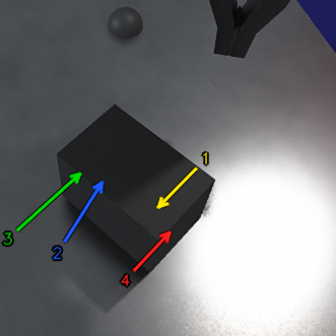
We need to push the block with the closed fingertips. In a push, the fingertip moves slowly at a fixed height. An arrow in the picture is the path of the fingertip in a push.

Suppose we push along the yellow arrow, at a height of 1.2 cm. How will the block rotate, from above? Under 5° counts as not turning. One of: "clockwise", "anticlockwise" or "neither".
clockwise
